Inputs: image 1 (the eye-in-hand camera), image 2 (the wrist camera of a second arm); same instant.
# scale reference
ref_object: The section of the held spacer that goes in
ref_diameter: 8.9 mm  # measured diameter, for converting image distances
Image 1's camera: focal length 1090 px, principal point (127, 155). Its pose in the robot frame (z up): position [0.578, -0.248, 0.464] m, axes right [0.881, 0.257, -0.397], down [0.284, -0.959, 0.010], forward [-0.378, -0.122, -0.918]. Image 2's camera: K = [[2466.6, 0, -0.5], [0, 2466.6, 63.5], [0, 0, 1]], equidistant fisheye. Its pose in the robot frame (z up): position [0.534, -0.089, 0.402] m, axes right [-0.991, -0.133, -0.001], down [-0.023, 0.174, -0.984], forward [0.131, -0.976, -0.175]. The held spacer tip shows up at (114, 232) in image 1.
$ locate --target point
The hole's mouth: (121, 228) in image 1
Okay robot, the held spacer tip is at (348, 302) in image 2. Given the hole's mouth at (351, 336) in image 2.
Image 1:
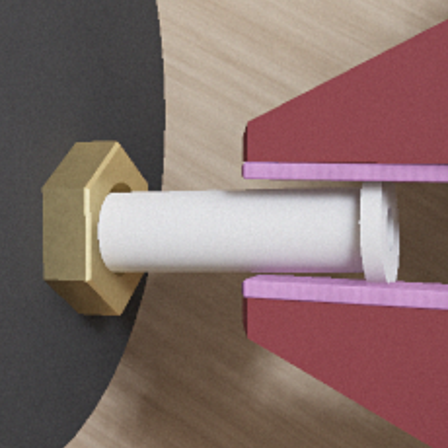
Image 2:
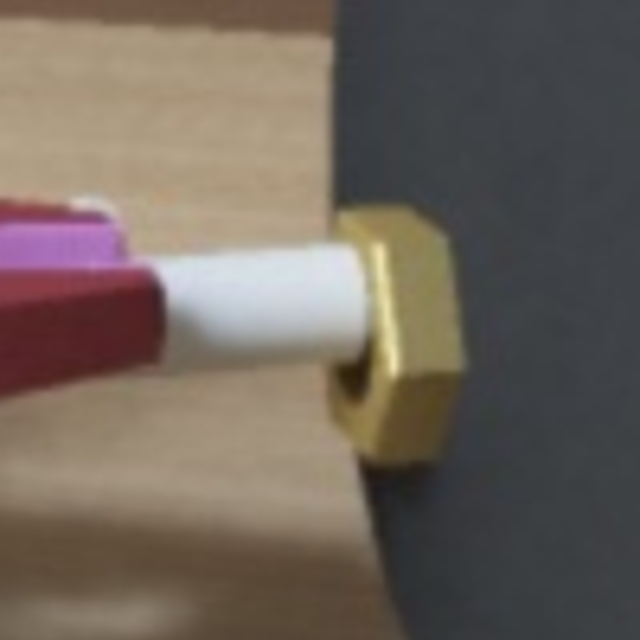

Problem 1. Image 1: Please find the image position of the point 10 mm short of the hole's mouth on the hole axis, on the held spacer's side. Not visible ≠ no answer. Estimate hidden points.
(202, 230)
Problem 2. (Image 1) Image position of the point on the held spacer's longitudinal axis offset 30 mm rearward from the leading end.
(382, 229)
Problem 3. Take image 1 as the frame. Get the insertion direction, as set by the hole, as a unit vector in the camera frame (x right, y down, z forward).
[-0.92, 0.01, 0.40]
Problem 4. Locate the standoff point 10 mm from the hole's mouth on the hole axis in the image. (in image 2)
(226, 343)
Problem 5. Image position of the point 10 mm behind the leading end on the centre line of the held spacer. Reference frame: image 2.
(223, 313)
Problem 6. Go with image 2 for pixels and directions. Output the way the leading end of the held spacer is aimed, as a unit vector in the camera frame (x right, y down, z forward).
[0.98, -0.05, 0.18]
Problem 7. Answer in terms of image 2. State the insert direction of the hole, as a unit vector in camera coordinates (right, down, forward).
[0.99, -0.03, 0.16]
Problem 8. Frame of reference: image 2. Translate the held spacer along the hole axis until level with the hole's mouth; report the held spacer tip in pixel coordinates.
(352, 302)
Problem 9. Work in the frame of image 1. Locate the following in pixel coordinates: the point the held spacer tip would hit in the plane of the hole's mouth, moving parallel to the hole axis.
(111, 232)
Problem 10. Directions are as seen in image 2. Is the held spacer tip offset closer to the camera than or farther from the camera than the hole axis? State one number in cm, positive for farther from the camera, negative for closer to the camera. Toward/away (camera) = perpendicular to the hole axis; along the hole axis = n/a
-0.06
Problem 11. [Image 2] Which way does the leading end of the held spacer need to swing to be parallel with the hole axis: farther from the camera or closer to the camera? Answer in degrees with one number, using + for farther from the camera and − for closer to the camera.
-1
